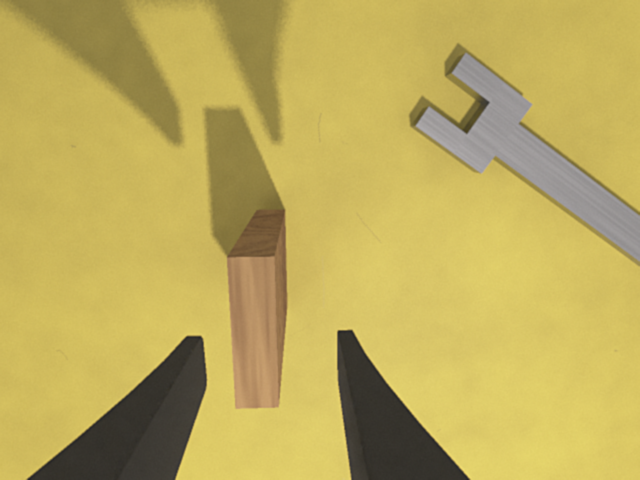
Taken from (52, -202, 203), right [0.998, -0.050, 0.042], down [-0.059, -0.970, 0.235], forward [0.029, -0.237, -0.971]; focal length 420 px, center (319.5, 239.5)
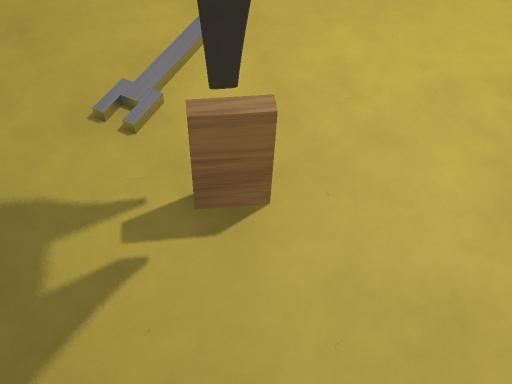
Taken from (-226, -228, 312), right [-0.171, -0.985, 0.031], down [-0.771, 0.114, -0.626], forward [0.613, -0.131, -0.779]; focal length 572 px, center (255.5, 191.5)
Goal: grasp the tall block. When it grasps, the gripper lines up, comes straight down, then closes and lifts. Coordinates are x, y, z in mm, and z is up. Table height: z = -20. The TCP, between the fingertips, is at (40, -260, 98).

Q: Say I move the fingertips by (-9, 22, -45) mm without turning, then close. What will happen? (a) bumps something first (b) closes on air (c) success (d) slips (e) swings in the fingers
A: c

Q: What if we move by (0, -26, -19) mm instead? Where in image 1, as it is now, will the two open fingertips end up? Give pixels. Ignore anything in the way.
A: (227, 401) and (335, 396)

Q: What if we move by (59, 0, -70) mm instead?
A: (377, 269) and (457, 266)

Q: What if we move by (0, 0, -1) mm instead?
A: (206, 357) and (336, 352)

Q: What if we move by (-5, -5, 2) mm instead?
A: (186, 380) and (319, 374)

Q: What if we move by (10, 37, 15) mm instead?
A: (215, 238) and (379, 233)

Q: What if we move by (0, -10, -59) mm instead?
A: (239, 309) and (326, 306)

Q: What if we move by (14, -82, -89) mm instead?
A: (288, 413) and (356, 410)
